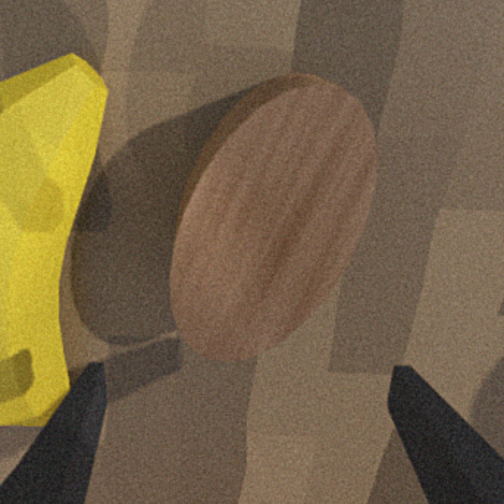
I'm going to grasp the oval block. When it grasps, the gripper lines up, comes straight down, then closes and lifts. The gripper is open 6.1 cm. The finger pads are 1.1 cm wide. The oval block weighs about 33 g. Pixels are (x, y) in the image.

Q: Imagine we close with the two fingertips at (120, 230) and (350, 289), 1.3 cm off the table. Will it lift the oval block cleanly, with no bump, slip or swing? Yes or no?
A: Yes
